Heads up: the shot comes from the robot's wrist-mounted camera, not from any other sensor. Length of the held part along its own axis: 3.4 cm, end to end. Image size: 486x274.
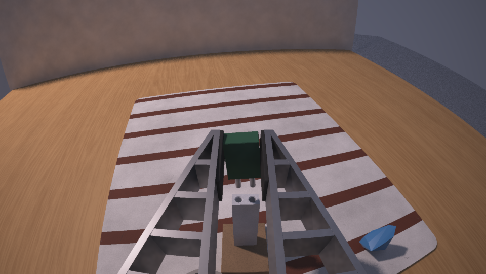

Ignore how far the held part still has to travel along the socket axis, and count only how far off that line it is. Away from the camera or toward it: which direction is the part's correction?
Toward the camera.

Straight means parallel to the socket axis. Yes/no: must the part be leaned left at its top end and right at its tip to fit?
no

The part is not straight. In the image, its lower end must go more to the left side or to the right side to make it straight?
left

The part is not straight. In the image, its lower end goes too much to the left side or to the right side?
right
